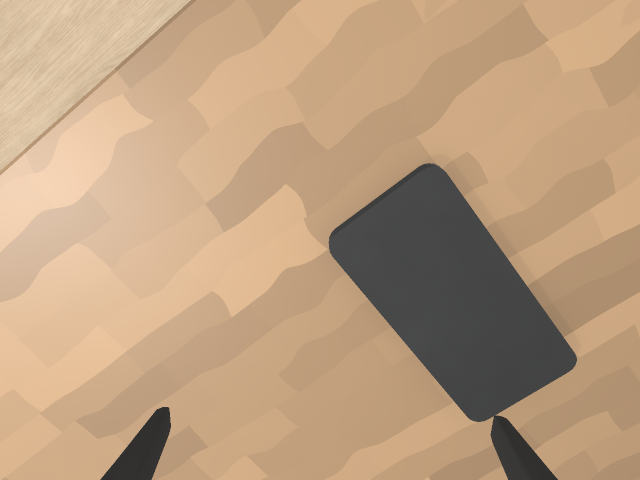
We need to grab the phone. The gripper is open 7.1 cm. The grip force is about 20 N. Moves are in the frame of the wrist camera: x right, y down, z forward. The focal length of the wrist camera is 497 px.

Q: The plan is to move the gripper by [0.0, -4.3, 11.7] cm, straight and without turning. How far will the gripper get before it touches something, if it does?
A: All the way

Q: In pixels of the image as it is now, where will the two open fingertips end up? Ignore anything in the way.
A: [247, 232] and [403, 236]

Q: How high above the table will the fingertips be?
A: 3.4 cm

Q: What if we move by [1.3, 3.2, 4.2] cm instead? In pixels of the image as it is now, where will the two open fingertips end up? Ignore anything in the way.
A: [254, 473] and [487, 479]

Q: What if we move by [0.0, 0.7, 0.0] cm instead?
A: [170, 450] and [492, 458]

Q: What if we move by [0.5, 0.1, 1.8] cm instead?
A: [209, 396] and [485, 403]
